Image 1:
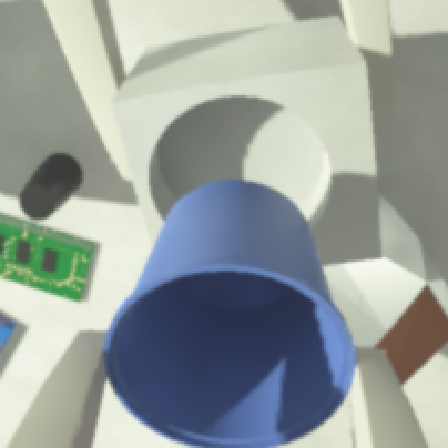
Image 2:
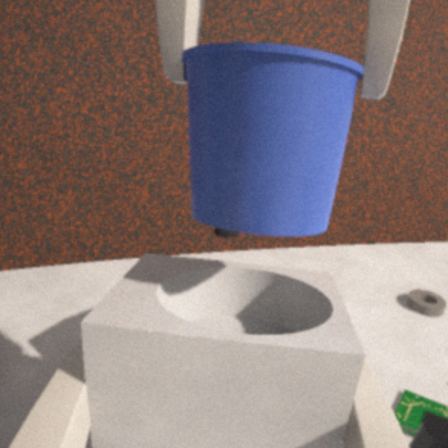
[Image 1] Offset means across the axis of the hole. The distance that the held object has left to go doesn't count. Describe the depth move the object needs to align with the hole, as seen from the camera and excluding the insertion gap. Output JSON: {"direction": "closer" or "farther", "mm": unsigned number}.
{"direction": "closer", "mm": 9}
